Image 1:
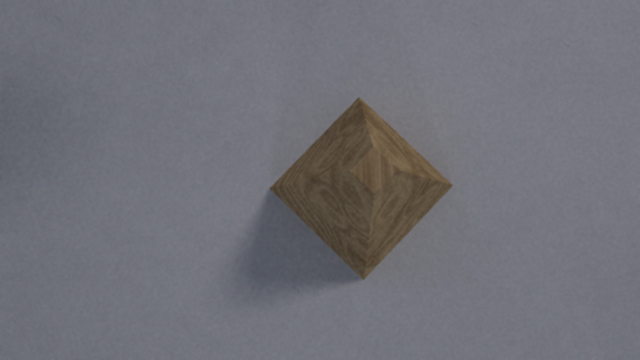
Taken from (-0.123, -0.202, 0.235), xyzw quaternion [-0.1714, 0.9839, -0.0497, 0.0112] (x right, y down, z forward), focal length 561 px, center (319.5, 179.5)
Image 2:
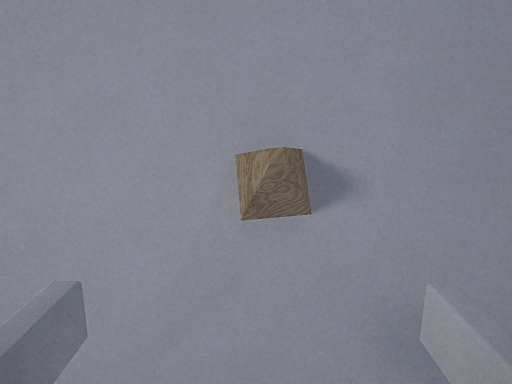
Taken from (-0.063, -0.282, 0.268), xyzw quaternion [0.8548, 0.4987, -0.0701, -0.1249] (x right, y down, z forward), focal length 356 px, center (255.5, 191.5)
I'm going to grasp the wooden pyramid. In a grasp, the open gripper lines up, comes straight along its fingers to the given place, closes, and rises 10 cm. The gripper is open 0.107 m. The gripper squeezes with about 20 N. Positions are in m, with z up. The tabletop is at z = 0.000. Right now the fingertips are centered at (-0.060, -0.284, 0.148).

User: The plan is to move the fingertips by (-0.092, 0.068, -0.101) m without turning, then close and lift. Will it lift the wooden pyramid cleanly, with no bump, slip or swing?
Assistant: No
